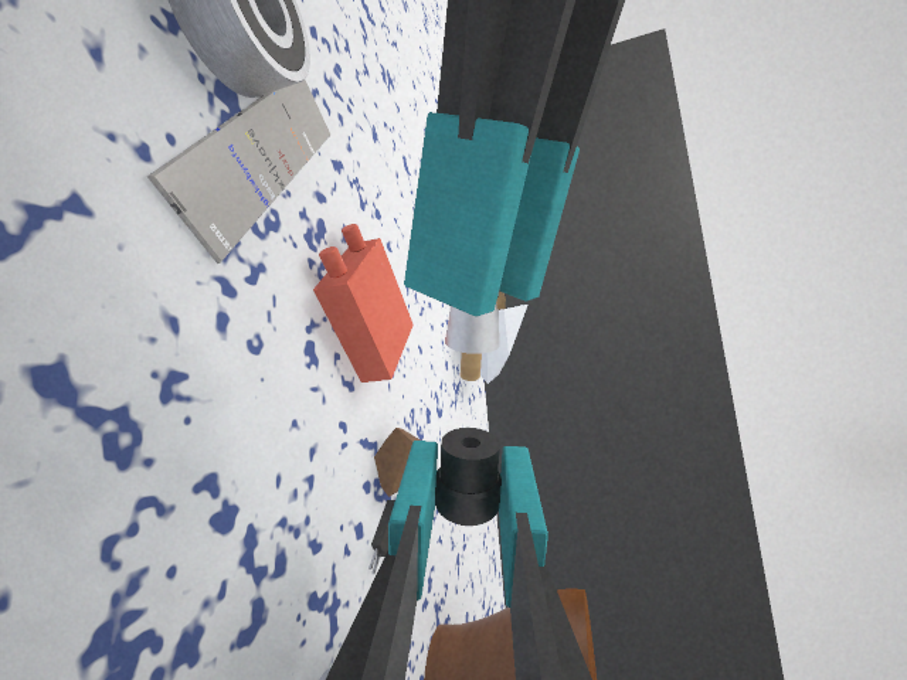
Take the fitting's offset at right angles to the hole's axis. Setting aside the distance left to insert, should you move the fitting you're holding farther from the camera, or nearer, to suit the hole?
Farther
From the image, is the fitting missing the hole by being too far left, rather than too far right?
Yes
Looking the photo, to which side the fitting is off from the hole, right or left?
Left
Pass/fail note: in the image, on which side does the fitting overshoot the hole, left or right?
Left
